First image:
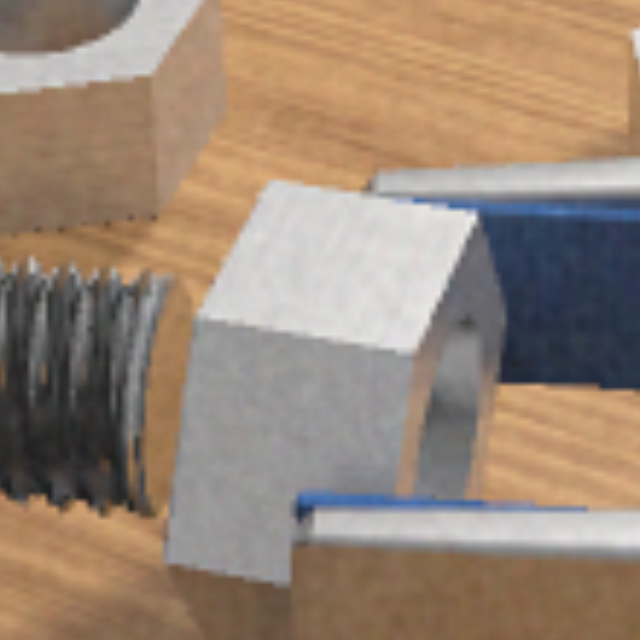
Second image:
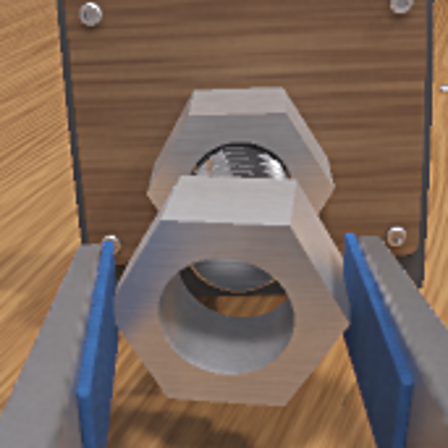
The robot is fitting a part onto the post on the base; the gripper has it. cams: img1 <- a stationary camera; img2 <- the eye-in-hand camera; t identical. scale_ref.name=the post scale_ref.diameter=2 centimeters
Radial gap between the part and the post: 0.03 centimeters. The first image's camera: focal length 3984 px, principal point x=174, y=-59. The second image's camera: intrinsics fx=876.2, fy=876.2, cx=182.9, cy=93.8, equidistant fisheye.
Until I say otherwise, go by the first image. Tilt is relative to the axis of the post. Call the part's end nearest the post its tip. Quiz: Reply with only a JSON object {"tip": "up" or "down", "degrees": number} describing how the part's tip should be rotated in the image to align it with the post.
{"tip": "down", "degrees": 4}

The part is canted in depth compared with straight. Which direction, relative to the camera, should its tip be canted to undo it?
Toward the camera

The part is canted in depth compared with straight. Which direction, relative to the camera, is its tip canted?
Away from the camera

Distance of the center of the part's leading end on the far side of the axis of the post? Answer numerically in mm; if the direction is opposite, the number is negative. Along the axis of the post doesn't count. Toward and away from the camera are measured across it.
+0.6

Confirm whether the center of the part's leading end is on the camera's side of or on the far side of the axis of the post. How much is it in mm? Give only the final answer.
Far side, 0.6 mm

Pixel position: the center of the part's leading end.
x=236, y=413

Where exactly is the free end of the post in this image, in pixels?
x=169, y=396

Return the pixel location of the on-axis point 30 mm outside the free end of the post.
x=551, y=436

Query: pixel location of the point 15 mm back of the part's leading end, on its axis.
x=421, y=446

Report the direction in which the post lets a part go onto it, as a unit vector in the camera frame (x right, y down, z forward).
[-0.98, -0.08, 0.21]

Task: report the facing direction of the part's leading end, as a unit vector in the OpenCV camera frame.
[-0.95, -0.14, 0.29]

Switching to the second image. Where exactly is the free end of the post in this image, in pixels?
x=239, y=245

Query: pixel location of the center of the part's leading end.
x=238, y=264

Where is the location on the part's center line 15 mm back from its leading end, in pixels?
x=227, y=311

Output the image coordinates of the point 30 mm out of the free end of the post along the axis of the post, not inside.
x=236, y=340

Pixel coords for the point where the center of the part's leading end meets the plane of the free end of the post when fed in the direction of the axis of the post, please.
x=239, y=250

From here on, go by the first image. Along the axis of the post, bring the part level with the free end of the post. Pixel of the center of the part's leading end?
x=170, y=406
